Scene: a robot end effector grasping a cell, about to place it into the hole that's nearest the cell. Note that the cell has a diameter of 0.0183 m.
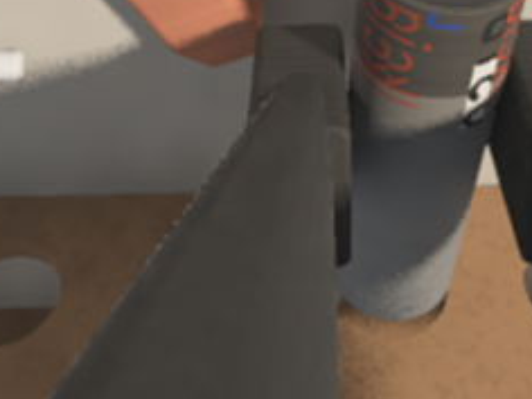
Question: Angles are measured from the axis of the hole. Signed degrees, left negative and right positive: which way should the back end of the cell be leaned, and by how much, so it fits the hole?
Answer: -4°

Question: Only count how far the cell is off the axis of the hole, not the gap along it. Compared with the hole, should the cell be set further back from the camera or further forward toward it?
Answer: Further back

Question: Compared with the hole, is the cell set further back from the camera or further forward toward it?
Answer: Further forward

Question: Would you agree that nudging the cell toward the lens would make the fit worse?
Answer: Yes
